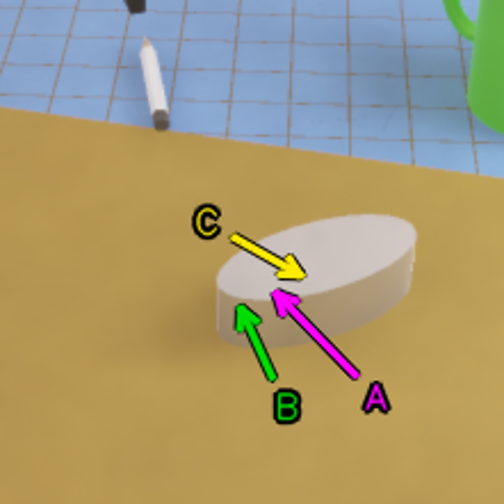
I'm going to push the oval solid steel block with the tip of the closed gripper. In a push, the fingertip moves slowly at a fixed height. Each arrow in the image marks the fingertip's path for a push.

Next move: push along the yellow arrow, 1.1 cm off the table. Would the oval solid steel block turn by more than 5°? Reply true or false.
false
